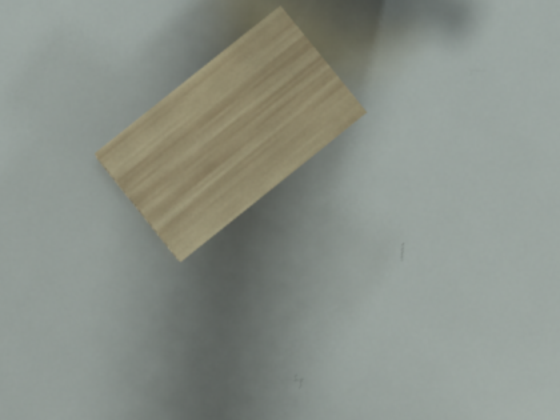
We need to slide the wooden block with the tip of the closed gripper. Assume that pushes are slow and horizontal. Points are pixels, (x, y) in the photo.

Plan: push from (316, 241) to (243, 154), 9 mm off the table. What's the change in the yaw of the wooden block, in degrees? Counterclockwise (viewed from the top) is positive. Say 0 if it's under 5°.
0
